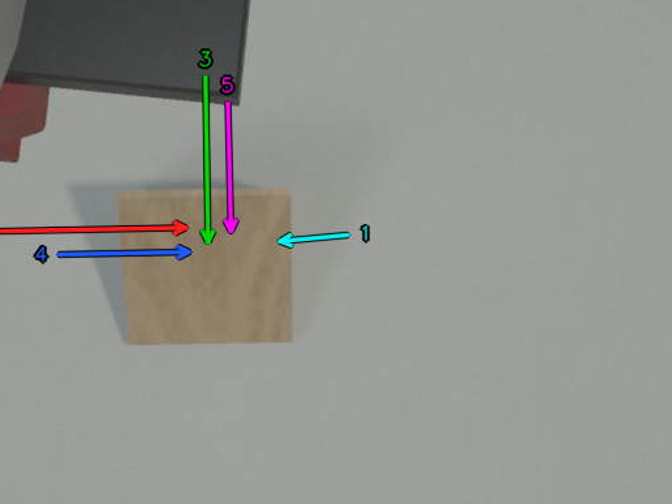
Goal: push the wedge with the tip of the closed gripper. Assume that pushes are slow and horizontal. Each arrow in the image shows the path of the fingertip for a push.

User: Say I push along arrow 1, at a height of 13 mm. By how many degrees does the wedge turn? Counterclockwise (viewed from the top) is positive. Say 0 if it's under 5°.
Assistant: 0
